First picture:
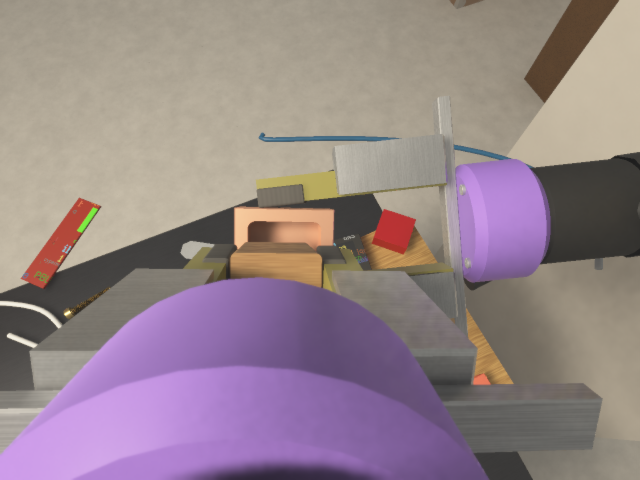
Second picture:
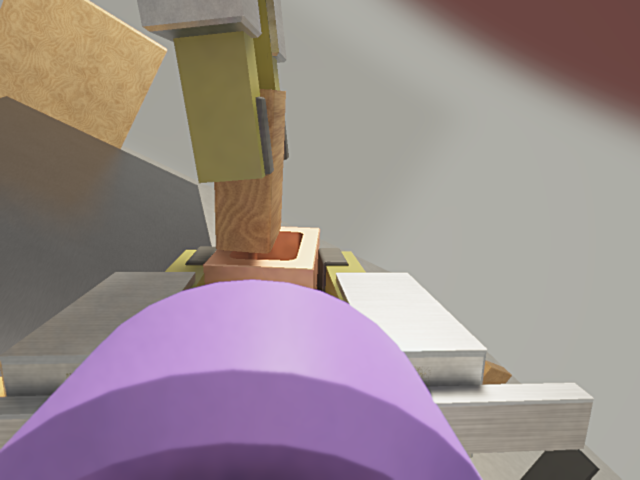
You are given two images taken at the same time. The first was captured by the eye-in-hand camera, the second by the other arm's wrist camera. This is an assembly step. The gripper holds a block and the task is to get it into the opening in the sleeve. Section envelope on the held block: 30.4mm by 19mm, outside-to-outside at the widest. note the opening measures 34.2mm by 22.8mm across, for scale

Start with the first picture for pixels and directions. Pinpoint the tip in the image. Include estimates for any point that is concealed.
[275, 262]
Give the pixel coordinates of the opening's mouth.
[284, 246]
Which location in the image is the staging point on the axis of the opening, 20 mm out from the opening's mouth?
[283, 251]
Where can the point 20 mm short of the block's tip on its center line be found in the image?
[275, 268]
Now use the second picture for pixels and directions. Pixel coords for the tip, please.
[251, 237]
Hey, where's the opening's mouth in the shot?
[269, 243]
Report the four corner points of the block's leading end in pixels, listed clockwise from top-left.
[235, 223], [281, 226], [269, 253], [214, 249]
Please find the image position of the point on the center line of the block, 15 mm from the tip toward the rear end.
[251, 198]
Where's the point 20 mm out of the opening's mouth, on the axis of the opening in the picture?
[269, 189]
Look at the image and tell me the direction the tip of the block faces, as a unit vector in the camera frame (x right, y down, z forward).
[-0.07, 0.94, 0.34]
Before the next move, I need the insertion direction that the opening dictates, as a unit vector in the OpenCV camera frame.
[-0.03, 0.95, 0.30]
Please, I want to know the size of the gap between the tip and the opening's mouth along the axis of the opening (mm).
1
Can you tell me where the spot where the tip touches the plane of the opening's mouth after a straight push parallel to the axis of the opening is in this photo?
[251, 239]
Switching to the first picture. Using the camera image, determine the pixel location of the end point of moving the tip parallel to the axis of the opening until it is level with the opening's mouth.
[275, 262]
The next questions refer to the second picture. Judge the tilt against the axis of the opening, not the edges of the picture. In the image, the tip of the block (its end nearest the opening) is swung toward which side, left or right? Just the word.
left
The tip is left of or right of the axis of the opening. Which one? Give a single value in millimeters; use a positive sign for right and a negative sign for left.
-7
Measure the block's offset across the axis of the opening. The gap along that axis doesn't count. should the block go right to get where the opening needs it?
yes
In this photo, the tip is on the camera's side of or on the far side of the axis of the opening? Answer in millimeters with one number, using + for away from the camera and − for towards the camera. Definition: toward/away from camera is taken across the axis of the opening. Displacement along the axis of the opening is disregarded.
+5
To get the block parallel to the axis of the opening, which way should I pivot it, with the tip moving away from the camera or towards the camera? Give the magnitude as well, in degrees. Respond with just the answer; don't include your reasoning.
2 degrees towards
